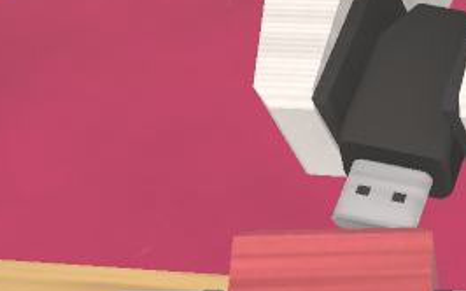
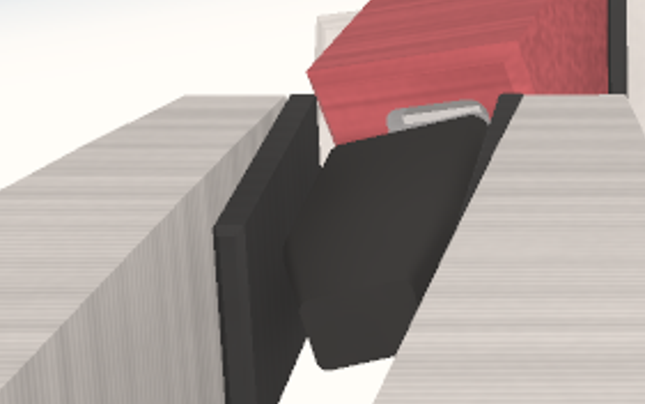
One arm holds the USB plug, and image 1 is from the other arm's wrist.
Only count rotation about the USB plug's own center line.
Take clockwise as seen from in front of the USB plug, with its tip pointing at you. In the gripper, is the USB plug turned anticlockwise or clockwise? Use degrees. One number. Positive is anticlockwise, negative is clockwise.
-14
